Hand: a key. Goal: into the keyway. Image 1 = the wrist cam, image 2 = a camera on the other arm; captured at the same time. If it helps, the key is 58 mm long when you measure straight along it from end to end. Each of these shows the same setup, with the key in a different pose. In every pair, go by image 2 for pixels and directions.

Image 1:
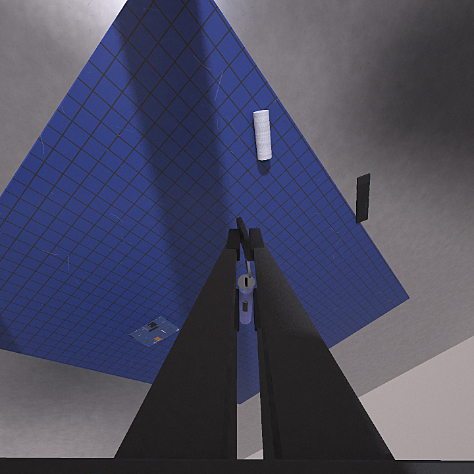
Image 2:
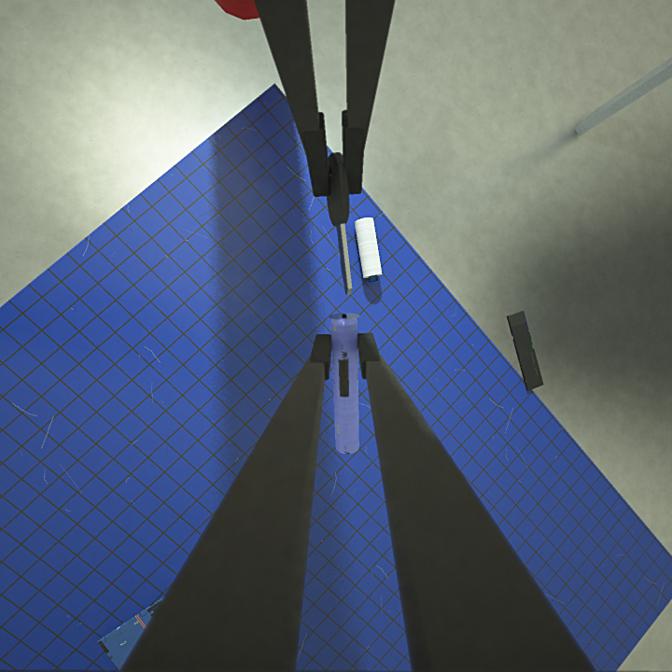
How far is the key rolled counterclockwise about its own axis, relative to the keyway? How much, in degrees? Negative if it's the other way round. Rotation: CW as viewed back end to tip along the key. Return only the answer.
14.4
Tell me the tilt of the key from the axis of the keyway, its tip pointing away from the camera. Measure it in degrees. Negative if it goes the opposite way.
-0.2
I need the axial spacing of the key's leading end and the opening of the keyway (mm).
10 mm

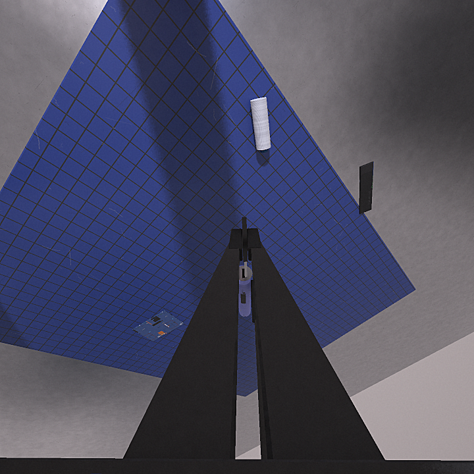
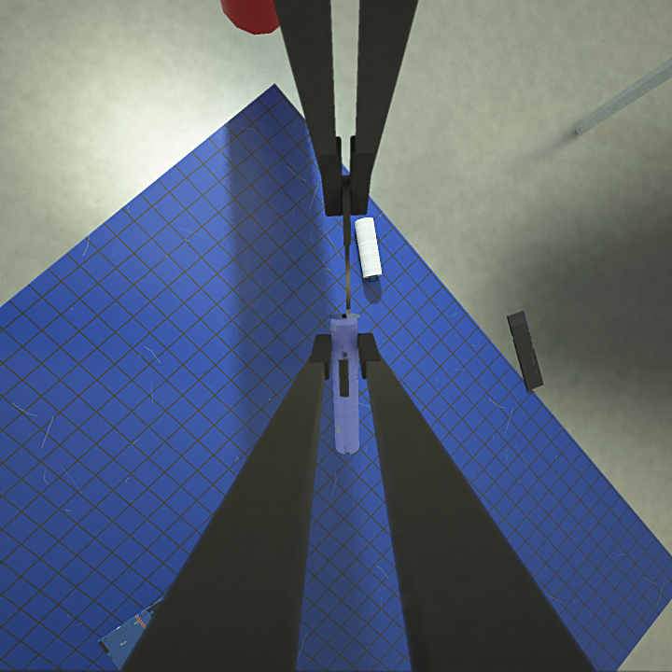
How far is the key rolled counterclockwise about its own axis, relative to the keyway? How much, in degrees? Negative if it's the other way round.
0.0
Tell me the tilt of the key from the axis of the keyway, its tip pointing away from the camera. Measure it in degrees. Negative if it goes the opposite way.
0.0
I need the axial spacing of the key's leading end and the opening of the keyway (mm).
2 mm

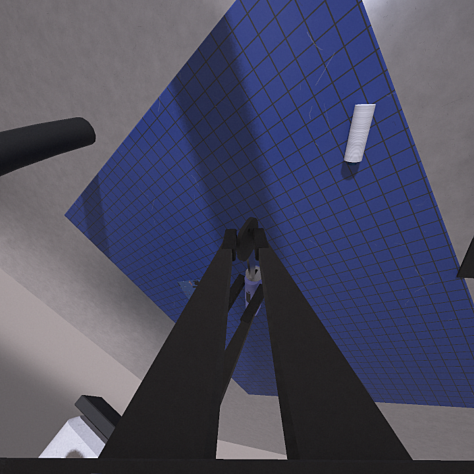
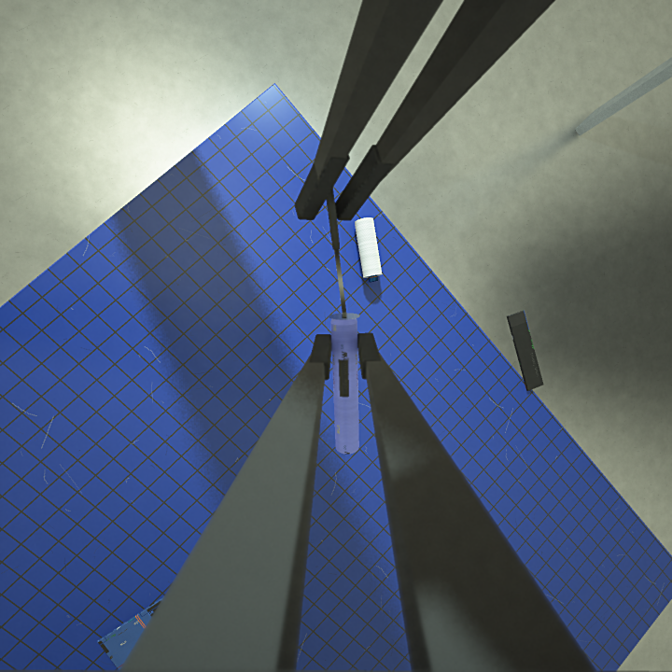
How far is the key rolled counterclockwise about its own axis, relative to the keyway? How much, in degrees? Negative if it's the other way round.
2.2
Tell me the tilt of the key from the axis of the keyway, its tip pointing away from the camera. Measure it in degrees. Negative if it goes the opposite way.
0.2
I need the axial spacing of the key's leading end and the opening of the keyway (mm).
0 mm

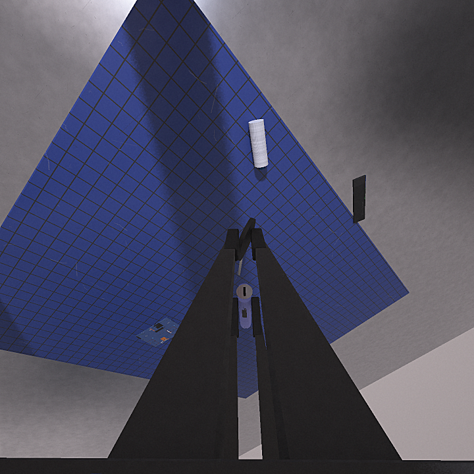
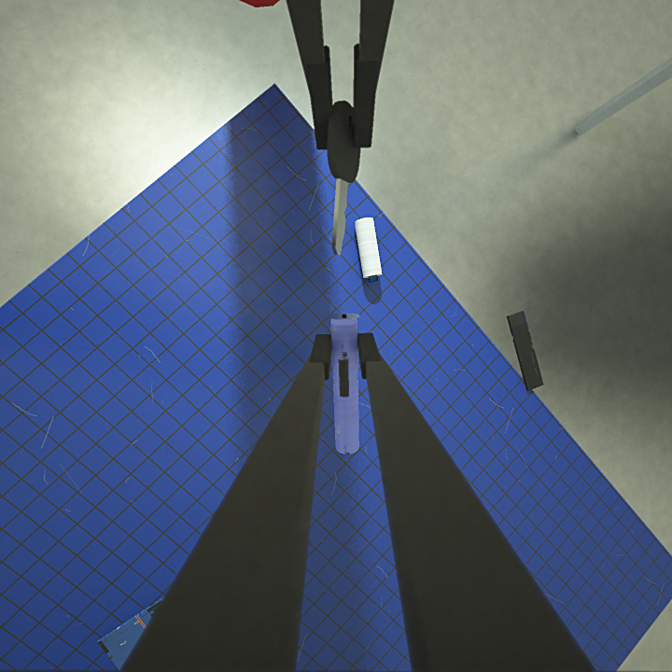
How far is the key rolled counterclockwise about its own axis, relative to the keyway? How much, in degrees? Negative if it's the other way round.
-23.9
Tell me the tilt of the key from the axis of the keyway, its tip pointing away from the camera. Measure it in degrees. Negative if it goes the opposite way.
1.9
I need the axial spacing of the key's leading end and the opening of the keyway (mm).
28 mm
